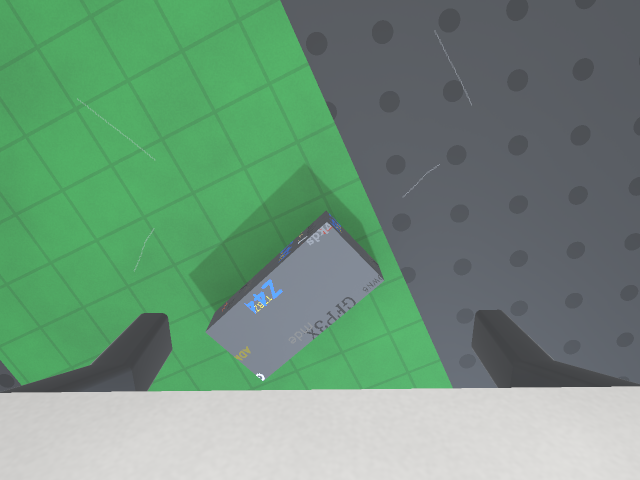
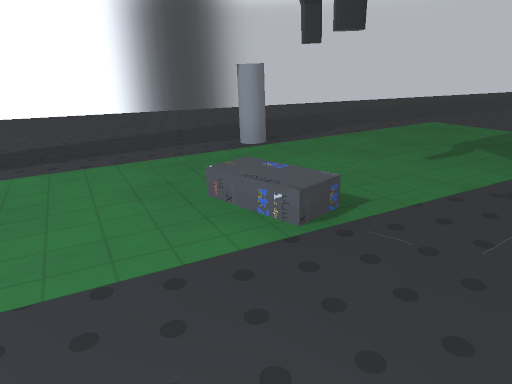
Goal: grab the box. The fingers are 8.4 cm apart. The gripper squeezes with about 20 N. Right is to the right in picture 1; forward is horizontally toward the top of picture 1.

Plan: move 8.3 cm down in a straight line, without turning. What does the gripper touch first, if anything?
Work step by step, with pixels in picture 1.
Path of the gripper's tip: (321, 331) to (320, 238)
Height above the table: 9.8 cm to 1.5 cm
Nothing is in the way.
Answer: Nothing
